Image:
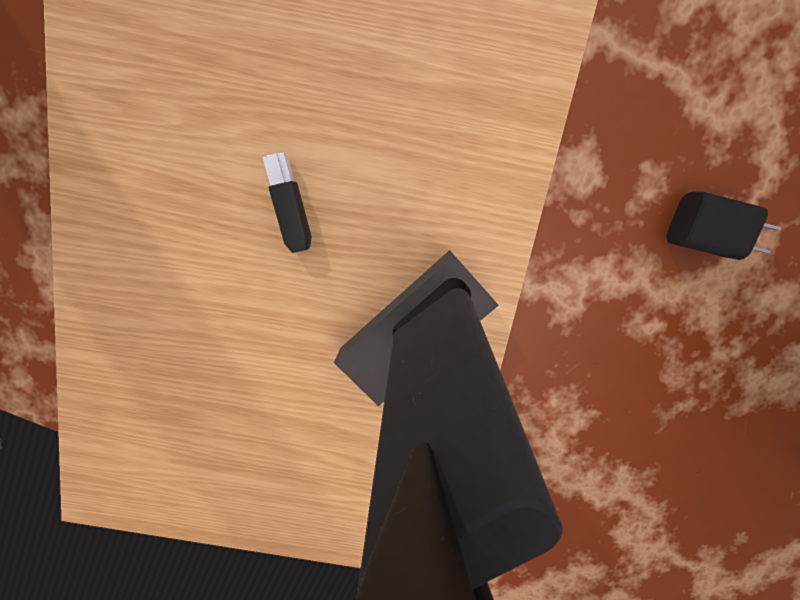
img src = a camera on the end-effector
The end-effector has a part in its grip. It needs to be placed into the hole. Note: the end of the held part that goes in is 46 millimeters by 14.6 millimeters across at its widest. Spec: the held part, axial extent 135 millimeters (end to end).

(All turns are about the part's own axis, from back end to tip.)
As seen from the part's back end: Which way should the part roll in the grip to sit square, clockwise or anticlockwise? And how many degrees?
clockwise, 15.4°
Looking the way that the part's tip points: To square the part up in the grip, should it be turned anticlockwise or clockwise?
clockwise
